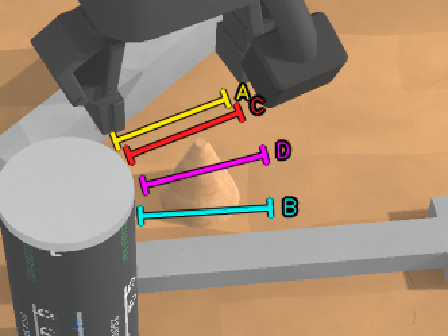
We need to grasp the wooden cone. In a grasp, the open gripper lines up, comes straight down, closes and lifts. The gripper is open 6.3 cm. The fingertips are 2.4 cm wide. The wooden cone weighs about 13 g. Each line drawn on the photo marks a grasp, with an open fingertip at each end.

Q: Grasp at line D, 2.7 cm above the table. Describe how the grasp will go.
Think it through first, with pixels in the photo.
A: Open fingertips: (144, 185) and (264, 154)
Way in: clear.
The fingers overlap it by 1.5 cm from their tips.
Width at the pads: 1.7 cm
Once gripped, the pads press on it about 25° from head-on.
Weight: about 13 g
Center of mass: (200, 181), 0.1 cm horizontally from the middle of where it's gripped
The pads can hold that.
Answer: It's held firmly, and lifts cleanly.
